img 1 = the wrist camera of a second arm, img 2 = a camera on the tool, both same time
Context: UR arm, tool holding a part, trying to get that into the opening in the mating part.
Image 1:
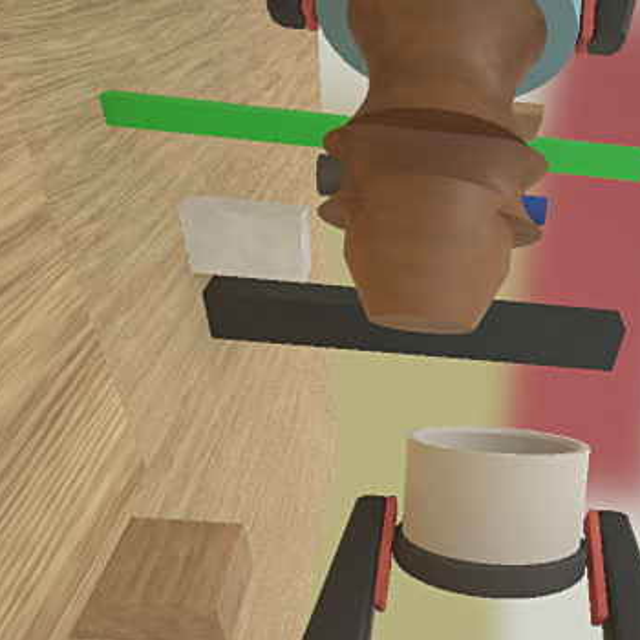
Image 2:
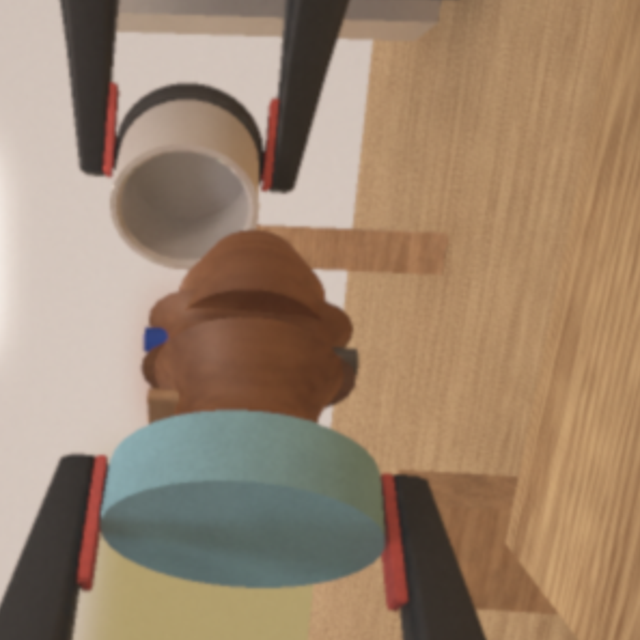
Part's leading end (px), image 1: [421, 325]
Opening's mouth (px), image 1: [497, 438]
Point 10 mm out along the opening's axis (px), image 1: [501, 386]
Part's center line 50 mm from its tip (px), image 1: [446, 37]
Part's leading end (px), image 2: [252, 264]
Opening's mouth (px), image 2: [184, 212]
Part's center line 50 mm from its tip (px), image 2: [242, 479]
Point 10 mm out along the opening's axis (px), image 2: [181, 239]
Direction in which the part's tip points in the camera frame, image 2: [0.08, -0.84, 0.54]
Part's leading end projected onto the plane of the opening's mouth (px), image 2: [252, 205]
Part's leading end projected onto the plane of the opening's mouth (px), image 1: [415, 436]
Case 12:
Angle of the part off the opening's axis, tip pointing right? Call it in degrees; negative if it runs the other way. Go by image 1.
-1
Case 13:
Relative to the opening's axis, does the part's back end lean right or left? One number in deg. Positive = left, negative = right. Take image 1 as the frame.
-1
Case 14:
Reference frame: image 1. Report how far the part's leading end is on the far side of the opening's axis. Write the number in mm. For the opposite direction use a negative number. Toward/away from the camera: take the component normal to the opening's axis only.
-3.5
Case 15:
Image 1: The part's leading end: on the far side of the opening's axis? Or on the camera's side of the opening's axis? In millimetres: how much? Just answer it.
Camera's side, 3.5 mm
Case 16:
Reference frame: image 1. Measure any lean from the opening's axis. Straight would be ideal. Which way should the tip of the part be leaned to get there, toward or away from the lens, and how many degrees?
Away from the lens, 6°
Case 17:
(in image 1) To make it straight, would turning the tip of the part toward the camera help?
No
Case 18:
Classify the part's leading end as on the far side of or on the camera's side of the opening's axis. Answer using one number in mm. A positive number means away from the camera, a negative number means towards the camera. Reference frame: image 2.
-2.4
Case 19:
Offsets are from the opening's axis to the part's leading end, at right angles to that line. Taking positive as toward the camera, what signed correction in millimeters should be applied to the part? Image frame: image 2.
-2.4 mm
